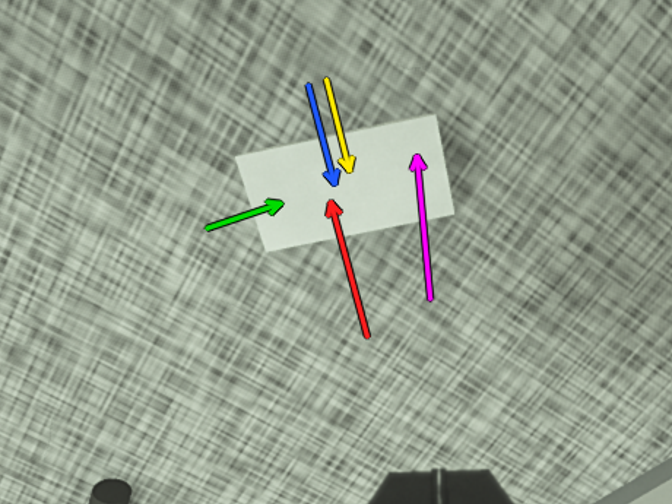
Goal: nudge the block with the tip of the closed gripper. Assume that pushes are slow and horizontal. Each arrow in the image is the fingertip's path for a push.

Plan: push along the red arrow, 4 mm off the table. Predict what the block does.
It slides, and turns clockwise by about 10° (seen from above).
